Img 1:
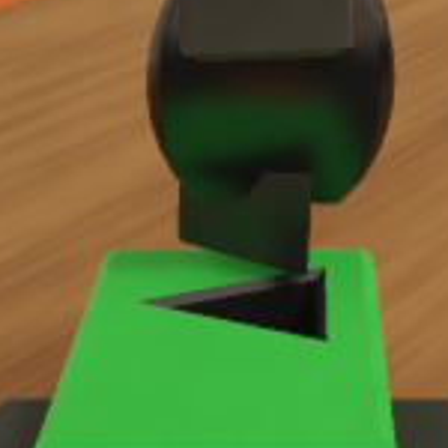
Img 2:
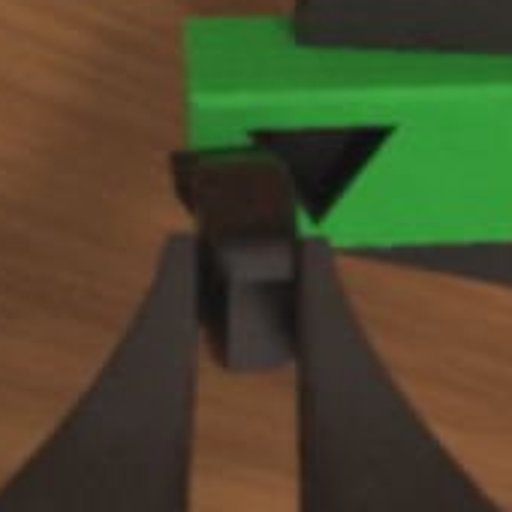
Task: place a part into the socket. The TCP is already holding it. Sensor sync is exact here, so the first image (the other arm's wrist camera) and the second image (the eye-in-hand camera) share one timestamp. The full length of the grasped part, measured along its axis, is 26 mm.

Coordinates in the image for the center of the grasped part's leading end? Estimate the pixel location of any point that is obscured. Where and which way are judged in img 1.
[264, 246]
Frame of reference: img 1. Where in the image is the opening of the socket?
[262, 301]
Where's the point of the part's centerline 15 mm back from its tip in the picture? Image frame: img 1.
[271, 81]
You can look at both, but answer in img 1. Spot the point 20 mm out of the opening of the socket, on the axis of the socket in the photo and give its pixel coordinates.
[260, 58]
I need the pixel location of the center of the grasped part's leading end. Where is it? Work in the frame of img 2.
[224, 172]
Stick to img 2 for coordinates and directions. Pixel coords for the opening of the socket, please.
[319, 162]
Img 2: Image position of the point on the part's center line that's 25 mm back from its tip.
[258, 318]
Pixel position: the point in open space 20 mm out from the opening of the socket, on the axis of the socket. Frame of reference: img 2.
[338, 281]
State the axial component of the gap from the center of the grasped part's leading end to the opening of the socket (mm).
1 mm
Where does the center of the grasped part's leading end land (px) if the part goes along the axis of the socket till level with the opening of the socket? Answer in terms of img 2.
[224, 166]
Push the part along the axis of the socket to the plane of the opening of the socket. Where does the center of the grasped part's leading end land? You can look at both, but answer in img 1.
[264, 258]
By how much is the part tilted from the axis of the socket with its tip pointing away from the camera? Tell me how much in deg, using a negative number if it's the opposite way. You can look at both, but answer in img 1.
5
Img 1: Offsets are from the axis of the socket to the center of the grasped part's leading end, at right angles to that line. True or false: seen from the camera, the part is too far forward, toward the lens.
False
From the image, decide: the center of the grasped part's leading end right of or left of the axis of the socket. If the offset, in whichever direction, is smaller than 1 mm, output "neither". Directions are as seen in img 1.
neither
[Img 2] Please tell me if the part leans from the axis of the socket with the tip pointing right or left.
Left
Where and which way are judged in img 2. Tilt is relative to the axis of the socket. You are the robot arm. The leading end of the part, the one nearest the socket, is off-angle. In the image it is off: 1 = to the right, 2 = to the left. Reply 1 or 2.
2
